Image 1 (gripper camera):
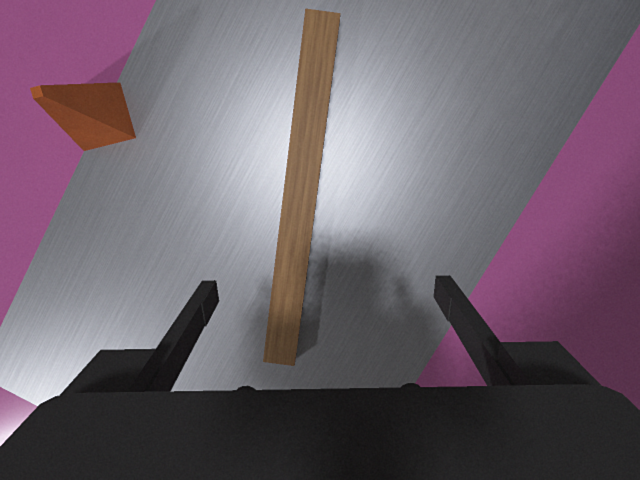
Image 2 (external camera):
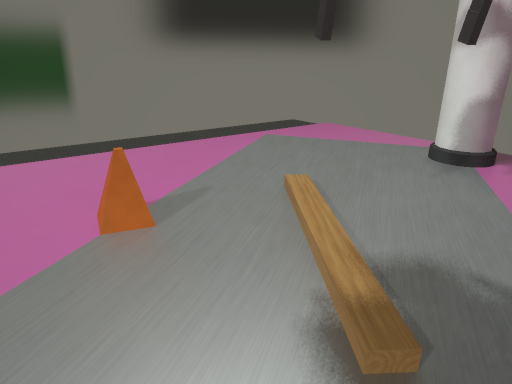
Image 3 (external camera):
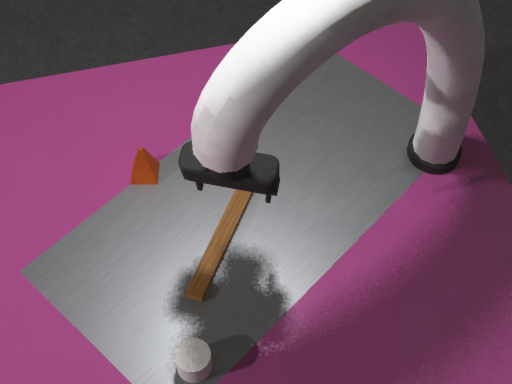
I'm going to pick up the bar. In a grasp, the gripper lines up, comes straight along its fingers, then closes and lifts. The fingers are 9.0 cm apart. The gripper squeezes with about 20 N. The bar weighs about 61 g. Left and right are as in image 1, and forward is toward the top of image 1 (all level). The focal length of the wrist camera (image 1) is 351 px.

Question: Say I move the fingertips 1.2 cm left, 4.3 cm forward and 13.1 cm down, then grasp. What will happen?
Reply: The fingers miss it, and close on air.

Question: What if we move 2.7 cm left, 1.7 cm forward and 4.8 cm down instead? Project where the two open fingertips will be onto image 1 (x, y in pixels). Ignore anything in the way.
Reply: (193, 237) and (358, 234)

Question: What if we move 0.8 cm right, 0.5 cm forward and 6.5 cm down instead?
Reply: (263, 256) and (413, 252)

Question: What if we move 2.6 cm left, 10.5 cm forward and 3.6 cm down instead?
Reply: (180, 60) and (365, 55)

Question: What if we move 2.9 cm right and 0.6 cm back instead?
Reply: (286, 305) and (503, 301)
